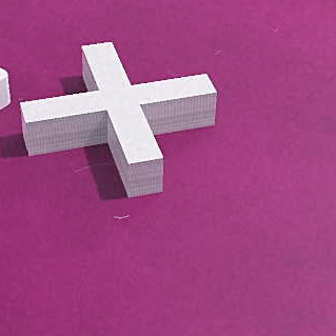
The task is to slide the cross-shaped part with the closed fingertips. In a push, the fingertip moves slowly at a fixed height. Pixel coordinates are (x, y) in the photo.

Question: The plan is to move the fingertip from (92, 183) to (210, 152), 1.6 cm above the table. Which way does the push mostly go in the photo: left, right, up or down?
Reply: right

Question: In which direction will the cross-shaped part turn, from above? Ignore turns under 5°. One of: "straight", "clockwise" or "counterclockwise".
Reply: counterclockwise
